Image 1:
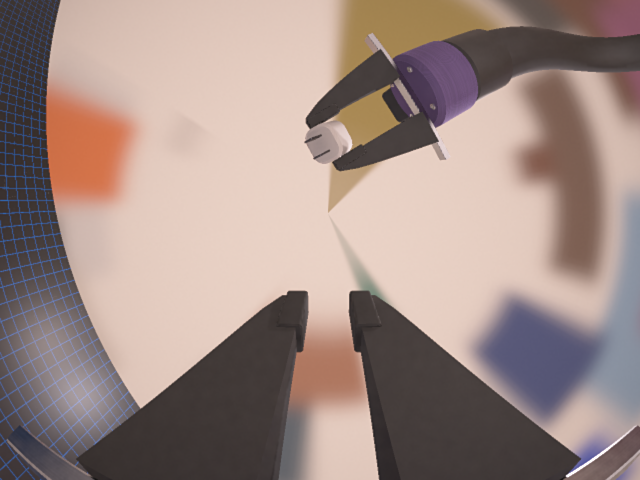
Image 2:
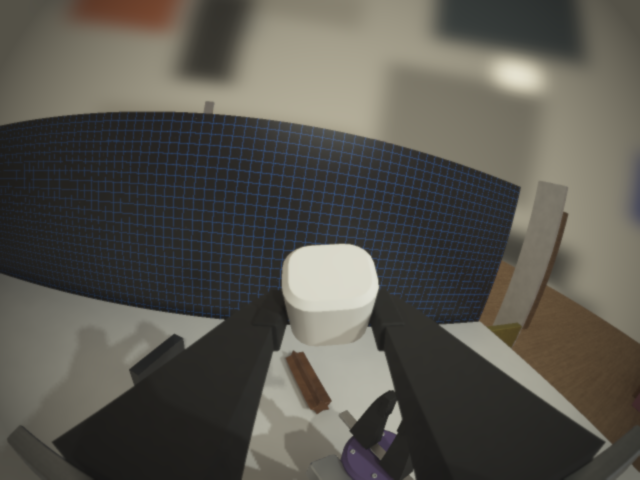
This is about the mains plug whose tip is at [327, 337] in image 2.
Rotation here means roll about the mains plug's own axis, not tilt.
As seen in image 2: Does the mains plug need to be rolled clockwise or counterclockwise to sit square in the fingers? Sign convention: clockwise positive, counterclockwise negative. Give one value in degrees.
5

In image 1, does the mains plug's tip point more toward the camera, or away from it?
toward

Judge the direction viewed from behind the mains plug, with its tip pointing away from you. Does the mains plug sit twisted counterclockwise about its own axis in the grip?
yes
